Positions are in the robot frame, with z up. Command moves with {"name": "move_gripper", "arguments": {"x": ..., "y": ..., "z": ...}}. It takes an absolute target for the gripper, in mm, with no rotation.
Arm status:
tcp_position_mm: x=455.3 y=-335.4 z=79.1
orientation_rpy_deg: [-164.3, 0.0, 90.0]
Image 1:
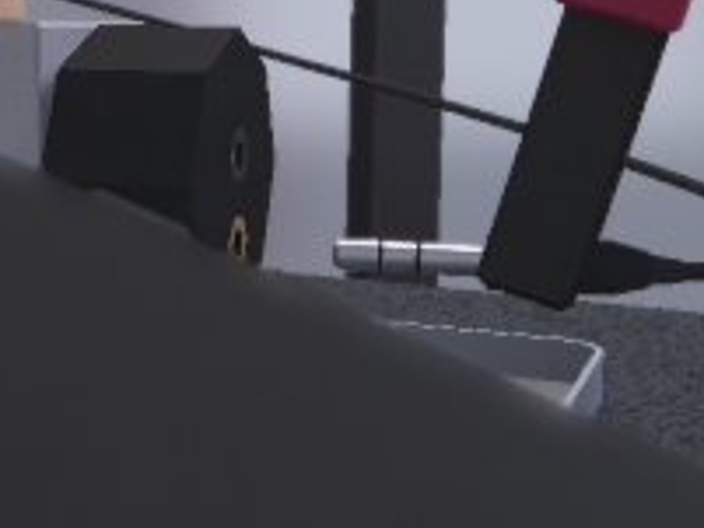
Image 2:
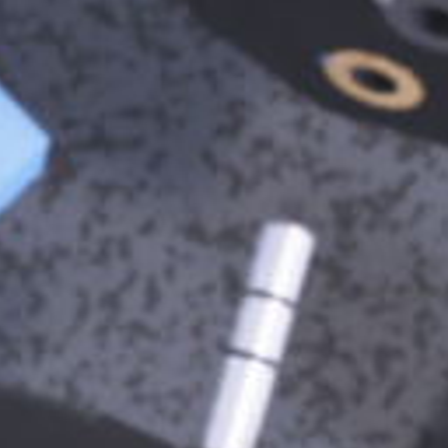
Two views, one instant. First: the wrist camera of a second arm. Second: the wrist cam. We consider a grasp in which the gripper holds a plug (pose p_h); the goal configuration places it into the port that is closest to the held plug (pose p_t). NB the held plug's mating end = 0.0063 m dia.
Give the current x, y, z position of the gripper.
x=455.3 y=-335.4 z=79.1
